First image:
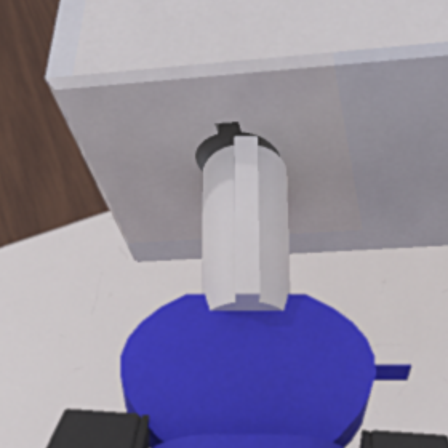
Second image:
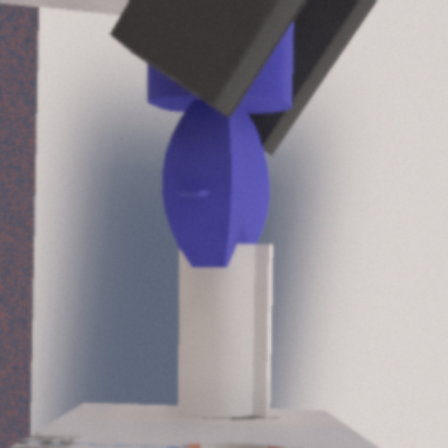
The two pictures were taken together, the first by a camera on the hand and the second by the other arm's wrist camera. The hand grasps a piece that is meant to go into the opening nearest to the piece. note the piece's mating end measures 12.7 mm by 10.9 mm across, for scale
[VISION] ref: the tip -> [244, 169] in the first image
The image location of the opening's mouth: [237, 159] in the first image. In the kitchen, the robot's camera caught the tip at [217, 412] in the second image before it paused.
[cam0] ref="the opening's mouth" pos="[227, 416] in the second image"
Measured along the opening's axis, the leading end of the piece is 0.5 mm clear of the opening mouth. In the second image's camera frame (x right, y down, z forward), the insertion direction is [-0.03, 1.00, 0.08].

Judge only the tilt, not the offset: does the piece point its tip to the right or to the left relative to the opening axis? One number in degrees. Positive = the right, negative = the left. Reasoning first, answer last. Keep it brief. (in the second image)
Tip at [217, 412]
30 mm back along its center line: [219, 195]
If it were straight, that would be at [224, 196]
The difference has a component of 4.6 px to the left
At about 7.28 px/mm, that's 4.6 / 7.28 = 0.6 mm
Its tail end leans asin(0.6 / 30) = 1° that way, so its tip points to the right
=> 1
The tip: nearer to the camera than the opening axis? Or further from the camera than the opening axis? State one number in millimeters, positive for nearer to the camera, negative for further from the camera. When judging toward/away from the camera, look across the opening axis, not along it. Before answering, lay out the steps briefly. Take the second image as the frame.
The second image: tip at [217, 412], opening at [227, 416]
The first image: tip at [244, 169], opening at [237, 159]
Let g be the gap along the axis, d the offset away from the second image's camera, and s the offset to the right in the second image
s ≈ -1.5 mm
In the second image it looks 0.5 mm out along the axis: 1.0 g + 0.07 d = 0.5
In the first image it looks 1.0 mm across the axis (right is positive): -0.97 d - 0.23 s = 1.0
Solving: g = 0.5 mm, d = -0.7 mm
=> 0.7
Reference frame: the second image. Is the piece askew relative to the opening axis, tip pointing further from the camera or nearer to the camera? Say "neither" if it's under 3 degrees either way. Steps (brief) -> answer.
Tip at [217, 412]
30 mm back along its center line: [219, 195]
If it were straight, that would be at [224, 196]
The difference has a component of 1.7 px nearer to the camera
At about 0.78 px/mm, that's 1.7 / 0.78 = 2.2 mm
Its tail end leans asin(2.2 / 30) = 4° that way, so its tip points further from the camera
=> further
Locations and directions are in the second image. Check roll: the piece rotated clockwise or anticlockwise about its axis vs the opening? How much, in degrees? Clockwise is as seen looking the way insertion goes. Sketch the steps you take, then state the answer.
Across its tip, its midline runs from [175, 410] to [259, 414]
Matched to the opening, that would run from [174, 412] to [260, 412]
So it's rolled about 12° clockwise
=> clockwise, 12 degrees
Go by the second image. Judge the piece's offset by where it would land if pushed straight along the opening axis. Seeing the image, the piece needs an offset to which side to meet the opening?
The right
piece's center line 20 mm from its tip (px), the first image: [246, 300]
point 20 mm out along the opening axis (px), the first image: [226, 290]
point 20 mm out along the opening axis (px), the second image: [232, 273]
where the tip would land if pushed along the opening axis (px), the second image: [217, 416]
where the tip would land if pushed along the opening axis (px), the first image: [245, 166]
